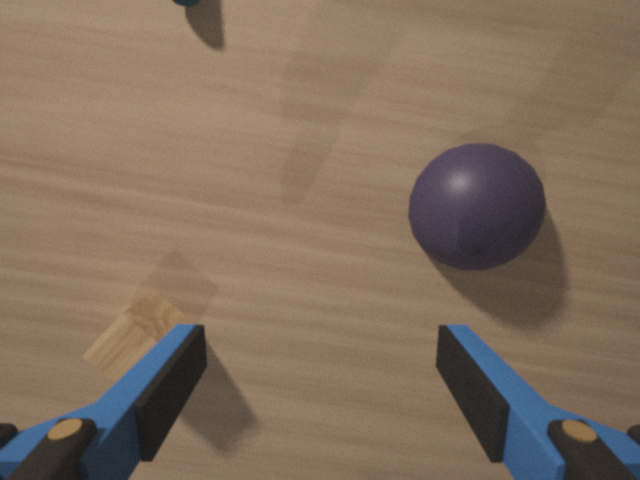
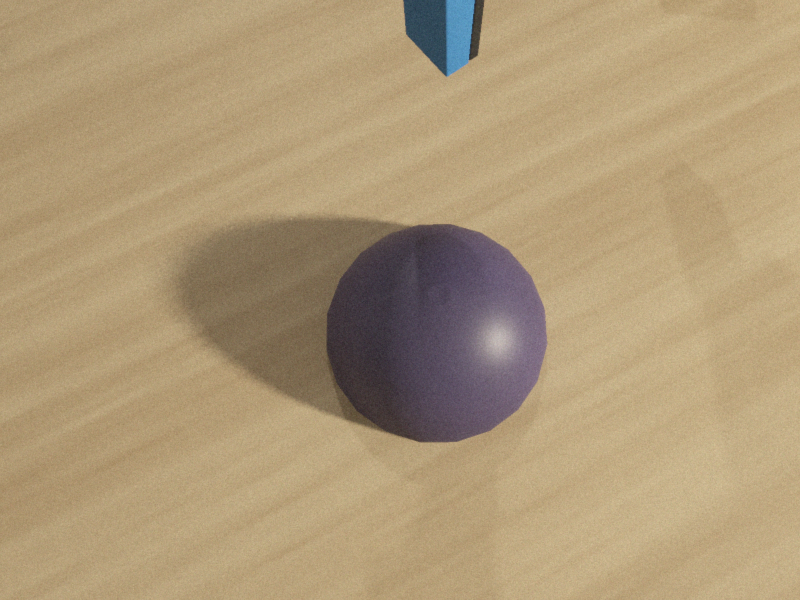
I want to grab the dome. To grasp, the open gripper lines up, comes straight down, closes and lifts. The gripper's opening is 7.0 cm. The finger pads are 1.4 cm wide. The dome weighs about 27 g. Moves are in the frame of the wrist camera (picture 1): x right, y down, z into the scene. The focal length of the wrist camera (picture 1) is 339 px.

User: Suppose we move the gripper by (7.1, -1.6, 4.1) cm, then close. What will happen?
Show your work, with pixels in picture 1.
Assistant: Open fingertips: (406, 277) and (570, 277)
Their height above the table: 1.3 cm
Way in: clear.
The fingers overlap it by 0.5 cm from their tips.
They only catch its edge, so the first finger pushes it aside.
Answer: A finger catches its edge, and pushes it aside.

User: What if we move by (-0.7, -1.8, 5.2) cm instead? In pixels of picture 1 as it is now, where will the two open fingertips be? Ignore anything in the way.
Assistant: (230, 269) and (382, 269)

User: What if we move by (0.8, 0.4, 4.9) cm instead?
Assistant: (261, 319) and (416, 319)

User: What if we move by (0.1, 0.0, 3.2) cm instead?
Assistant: (234, 320) and (410, 320)

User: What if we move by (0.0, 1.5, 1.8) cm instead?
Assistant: (222, 370) and (418, 370)
